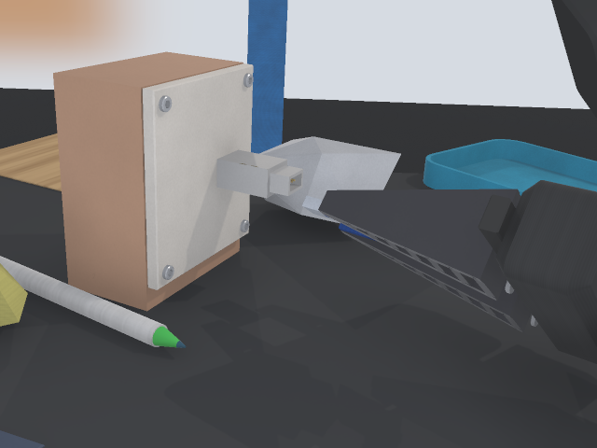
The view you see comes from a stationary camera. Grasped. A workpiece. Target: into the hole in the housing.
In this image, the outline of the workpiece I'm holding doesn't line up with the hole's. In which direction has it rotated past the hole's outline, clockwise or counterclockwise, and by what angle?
Clockwise, 34°.
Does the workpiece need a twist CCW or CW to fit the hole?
It needs a 34° twist CCW.
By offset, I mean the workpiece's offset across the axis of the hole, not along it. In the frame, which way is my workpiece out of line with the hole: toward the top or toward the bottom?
bottom
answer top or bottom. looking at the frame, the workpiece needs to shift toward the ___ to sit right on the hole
top
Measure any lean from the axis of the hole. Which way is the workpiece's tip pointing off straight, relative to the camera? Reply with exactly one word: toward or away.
away
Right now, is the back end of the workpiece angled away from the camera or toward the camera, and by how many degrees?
Toward the camera, 12 degrees
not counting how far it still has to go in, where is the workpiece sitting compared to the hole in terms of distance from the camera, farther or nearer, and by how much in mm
nearer, 2 mm
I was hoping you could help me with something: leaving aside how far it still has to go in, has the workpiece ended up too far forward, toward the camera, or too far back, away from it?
forward
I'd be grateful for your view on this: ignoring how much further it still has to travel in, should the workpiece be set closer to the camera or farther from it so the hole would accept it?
farther
